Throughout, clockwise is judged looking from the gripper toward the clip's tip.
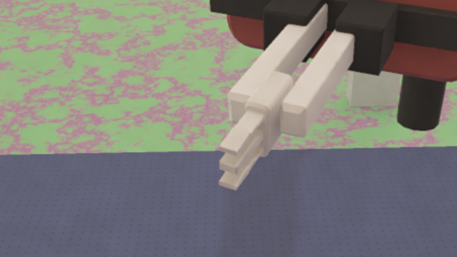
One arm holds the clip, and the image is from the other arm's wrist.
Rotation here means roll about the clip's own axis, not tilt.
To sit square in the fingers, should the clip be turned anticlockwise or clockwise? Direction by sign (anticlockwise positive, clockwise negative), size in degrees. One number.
-5
